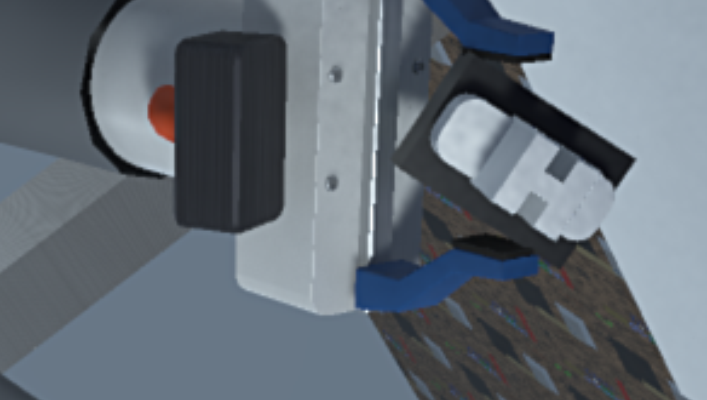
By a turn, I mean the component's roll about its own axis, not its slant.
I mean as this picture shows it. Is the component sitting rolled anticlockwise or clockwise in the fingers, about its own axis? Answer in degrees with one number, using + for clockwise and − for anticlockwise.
+31
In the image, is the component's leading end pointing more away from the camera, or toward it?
toward
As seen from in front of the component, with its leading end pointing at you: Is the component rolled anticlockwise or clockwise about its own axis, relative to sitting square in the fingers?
clockwise
